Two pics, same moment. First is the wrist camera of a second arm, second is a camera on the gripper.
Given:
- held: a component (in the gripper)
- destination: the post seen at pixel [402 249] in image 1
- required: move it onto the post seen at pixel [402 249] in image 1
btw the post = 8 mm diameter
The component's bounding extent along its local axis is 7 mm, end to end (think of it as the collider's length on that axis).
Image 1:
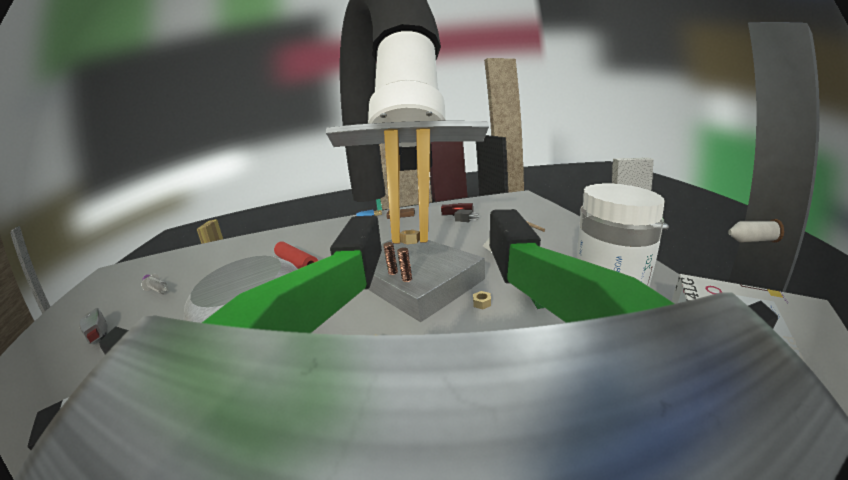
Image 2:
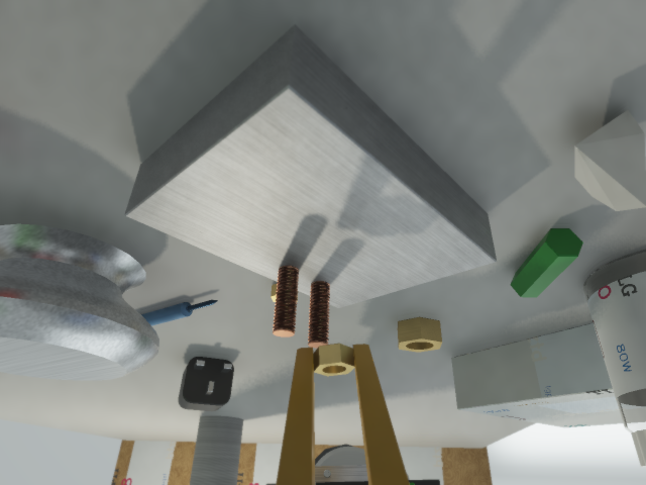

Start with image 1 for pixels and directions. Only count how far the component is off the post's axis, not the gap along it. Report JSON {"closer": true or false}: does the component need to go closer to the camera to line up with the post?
{"closer": true}

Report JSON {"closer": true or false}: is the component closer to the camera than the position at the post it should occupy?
{"closer": false}

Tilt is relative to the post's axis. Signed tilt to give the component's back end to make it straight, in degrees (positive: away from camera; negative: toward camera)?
-5°

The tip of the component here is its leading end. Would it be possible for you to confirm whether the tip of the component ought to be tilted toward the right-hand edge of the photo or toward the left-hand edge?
It ought to be tilted toward the right-hand edge.

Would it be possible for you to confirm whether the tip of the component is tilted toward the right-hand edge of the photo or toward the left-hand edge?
It is tilted toward the left-hand edge.
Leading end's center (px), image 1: [410, 241]
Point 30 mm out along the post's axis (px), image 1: [396, 208]
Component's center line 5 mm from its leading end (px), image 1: [409, 234]
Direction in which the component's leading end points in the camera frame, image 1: [0.03, 0.95, 0.30]
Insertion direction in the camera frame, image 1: [0.11, 0.92, 0.38]
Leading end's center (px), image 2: [333, 350]
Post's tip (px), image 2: [318, 345]
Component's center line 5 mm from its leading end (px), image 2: [333, 364]
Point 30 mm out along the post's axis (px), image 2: [314, 434]
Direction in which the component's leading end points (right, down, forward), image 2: [-0.05, -0.82, 0.57]
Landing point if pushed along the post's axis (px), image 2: [333, 341]
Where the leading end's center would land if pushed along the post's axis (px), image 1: [410, 245]

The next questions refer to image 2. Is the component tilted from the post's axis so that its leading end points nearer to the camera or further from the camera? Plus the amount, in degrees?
5 deg further
